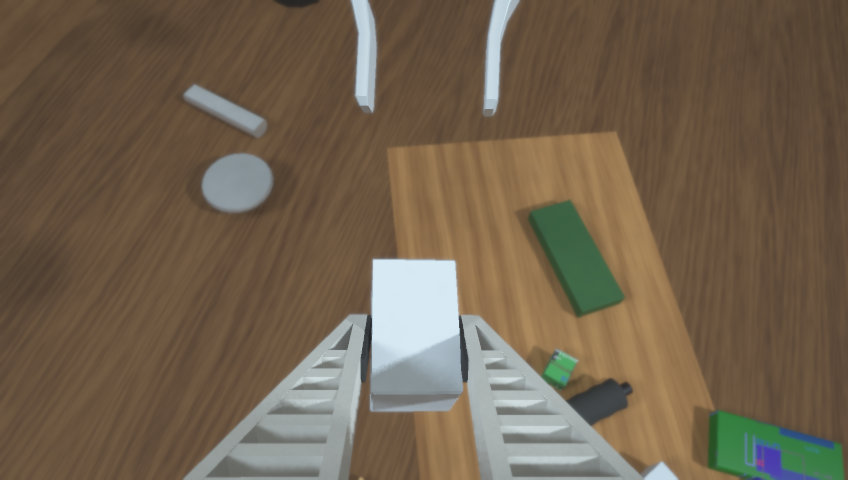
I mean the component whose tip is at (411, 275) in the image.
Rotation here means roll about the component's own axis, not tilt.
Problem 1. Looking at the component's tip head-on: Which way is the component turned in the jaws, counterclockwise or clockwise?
Counterclockwise
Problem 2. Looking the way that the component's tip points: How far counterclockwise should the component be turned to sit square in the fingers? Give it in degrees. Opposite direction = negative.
4
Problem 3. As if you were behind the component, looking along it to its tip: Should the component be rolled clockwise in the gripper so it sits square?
No
